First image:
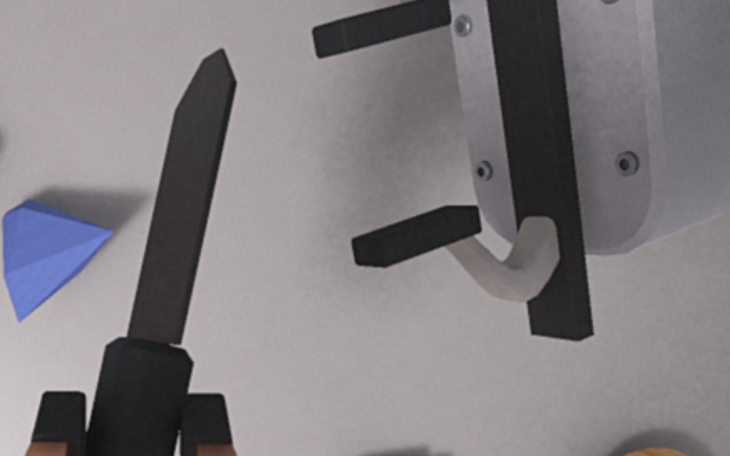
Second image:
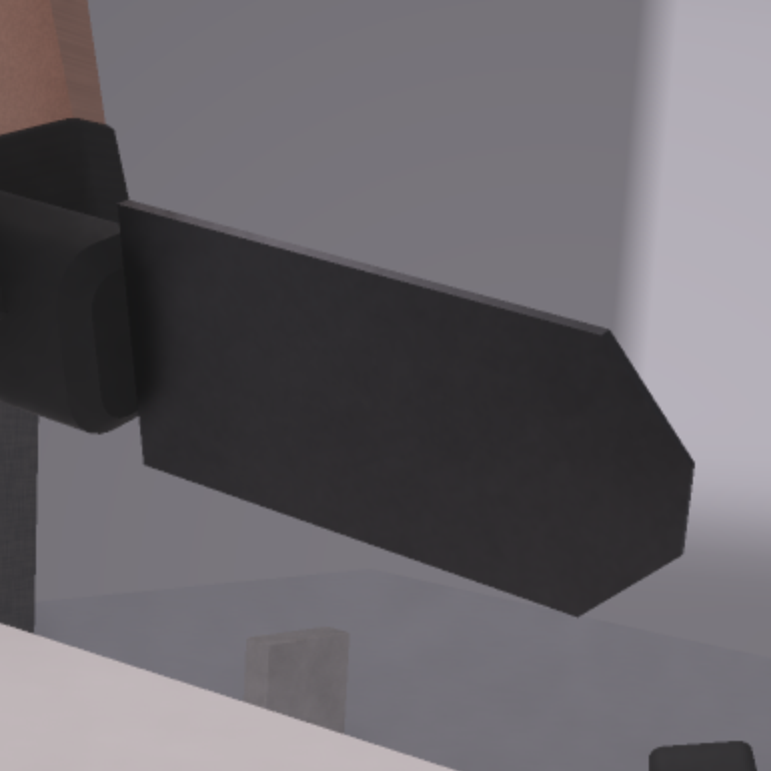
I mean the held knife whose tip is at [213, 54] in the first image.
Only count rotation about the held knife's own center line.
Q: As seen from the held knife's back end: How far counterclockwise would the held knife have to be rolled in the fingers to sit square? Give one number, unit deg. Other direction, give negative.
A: +21.1
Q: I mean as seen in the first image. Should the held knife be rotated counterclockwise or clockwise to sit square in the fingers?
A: Counterclockwise
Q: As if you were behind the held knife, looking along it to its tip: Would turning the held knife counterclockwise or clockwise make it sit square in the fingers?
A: Counterclockwise
